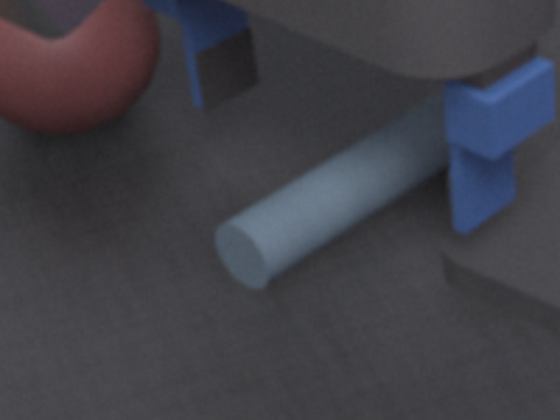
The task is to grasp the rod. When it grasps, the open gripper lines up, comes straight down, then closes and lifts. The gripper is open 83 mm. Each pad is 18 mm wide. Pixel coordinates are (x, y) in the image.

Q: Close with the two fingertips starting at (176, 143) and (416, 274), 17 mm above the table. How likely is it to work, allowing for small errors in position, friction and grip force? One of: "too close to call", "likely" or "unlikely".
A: unlikely
